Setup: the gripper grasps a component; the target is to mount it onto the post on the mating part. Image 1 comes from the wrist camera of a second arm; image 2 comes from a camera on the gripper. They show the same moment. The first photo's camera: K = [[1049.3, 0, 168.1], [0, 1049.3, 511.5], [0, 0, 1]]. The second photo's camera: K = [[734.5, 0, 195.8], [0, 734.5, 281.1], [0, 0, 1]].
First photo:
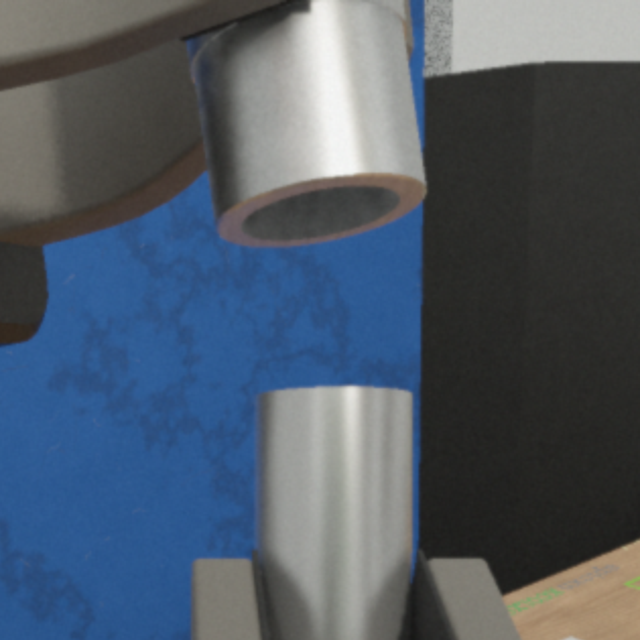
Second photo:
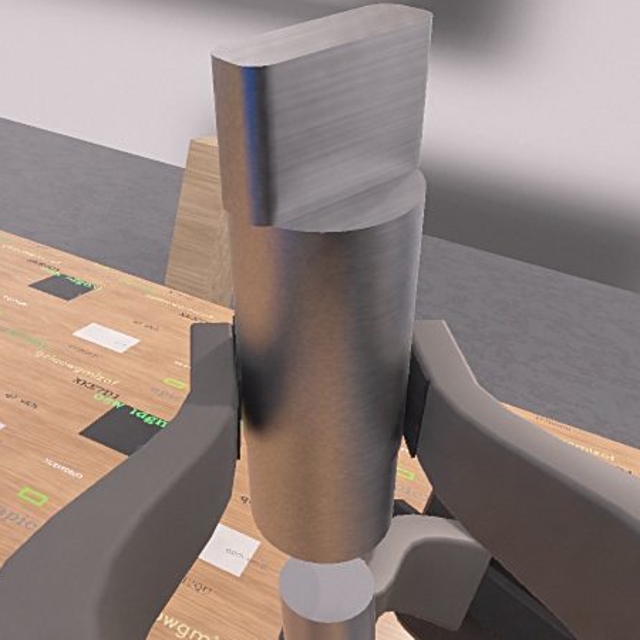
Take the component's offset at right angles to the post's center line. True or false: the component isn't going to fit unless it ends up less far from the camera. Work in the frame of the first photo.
True
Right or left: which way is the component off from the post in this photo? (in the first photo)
It's off to the left.
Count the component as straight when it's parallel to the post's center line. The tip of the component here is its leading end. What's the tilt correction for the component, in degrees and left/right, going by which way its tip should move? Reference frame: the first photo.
8° left
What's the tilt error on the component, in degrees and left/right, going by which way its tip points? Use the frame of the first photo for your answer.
8° right
